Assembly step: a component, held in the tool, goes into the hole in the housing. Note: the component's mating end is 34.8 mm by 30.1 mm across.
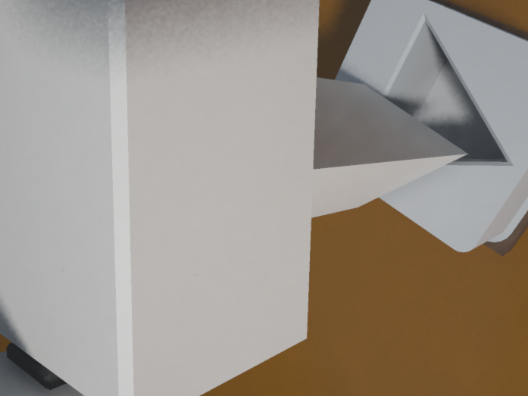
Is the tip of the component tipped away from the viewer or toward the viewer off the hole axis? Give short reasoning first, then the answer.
Tip at [393, 149]
50 mm back along its center line: [271, 156]
If it were straight, that would be at [278, 151]
The difference has a component of 6.7 px away from the viewer
At about 4.08 px/mm, that's 6.7 / 4.08 = 1.6 mm
Its rear end leans asin(1.6 / 50) = 2° that way, so its tip points toward the viewer
Answer: toward
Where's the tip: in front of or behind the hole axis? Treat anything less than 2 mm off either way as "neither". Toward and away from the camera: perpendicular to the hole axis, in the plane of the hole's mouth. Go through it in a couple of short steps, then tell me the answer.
Tip at [393, 149], hole at [422, 115]
Gap along the axis ≈ 3.1 mm
Pushed straight in, it lands at [398, 148]
Its miss has a component of 21.4 px away from the viewer
Scale that way ≈ 3.5 px/mm
Offset = 21.4 / 3.5 = 6.1 mm
Answer: behind
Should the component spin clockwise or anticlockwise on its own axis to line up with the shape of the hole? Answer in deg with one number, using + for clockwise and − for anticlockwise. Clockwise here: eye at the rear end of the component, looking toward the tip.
26
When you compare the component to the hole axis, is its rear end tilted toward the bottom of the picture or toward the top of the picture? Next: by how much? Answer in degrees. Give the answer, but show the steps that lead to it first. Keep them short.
Tip at [393, 149]
50 mm back along its center line: [271, 156]
If it were straight, that would be at [278, 151]
The difference has a component of 5.2 px toward the bottom of the picture
At about 5.23 px/mm, that's 5.2 / 5.23 = 1.0 mm
Its rear end leans asin(1.0 / 50) = 1° that way, so its tip points toward the top of the picture
Answer: down, 1°
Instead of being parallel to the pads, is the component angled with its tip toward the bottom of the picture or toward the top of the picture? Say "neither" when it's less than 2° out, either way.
neither
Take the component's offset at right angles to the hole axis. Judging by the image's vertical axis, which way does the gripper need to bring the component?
Up
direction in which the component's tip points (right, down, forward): [0.64, -0.10, 0.76]
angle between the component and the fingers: 0°
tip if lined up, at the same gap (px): [417, 114]
